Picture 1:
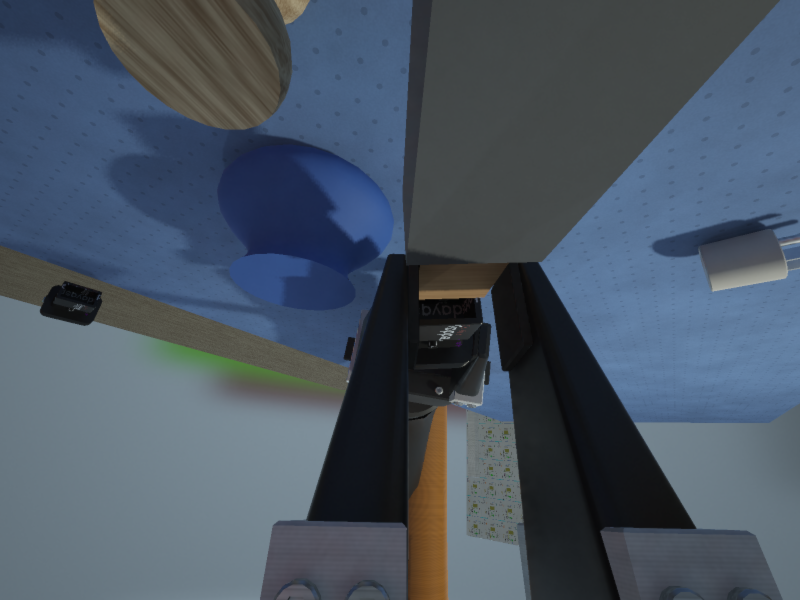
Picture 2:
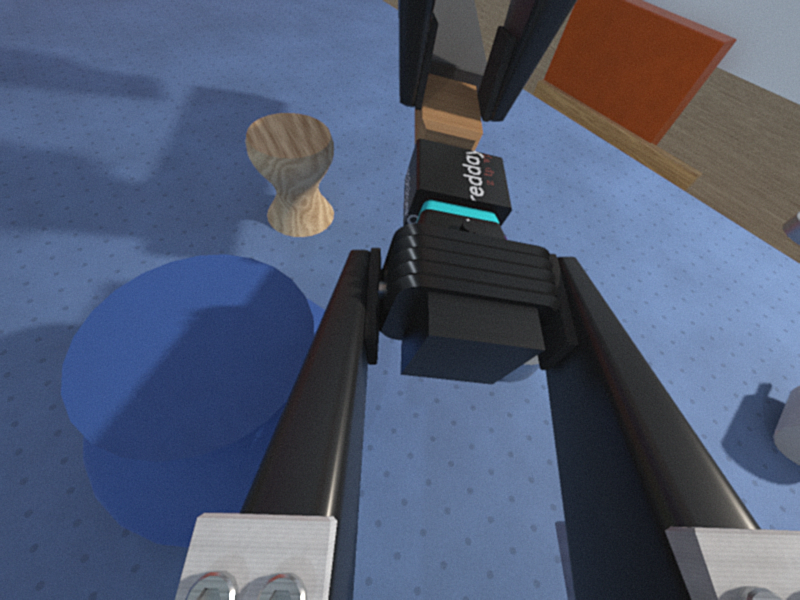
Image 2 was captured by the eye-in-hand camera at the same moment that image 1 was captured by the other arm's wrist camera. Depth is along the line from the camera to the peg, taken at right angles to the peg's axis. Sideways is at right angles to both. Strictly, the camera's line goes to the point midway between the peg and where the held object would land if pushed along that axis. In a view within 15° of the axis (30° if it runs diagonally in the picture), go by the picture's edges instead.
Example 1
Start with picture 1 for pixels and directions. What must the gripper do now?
It's lined up and straight, so push it straight on.
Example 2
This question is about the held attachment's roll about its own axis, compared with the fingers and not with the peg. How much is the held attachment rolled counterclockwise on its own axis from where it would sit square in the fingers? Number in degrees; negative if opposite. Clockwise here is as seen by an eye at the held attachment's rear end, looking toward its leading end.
-12
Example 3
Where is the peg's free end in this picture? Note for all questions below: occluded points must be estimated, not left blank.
(446, 285)
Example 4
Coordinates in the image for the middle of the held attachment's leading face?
(441, 302)
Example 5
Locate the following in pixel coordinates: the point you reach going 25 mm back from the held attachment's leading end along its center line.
(433, 322)
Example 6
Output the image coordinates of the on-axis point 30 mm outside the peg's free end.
(435, 314)
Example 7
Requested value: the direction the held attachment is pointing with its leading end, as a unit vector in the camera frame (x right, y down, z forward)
[0.03, -0.34, -0.94]
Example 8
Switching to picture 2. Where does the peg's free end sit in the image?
(448, 143)
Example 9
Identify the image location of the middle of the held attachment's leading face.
(452, 169)
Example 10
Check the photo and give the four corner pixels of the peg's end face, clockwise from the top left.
(426, 128), (475, 140), (468, 156), (421, 145)
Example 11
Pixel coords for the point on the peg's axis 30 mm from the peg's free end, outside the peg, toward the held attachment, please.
(452, 205)
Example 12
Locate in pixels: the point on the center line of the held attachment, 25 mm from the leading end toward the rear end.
(456, 227)
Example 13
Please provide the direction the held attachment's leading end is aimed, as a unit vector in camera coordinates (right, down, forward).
[0.03, -0.86, 0.52]
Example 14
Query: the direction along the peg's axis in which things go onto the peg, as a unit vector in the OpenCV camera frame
[0.03, -0.86, 0.52]
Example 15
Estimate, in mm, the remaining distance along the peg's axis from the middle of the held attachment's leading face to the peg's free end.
14.3 mm
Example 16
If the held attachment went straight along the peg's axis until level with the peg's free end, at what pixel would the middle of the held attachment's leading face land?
(449, 141)
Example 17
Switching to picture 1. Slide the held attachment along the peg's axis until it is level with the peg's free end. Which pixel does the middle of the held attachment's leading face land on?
(447, 286)
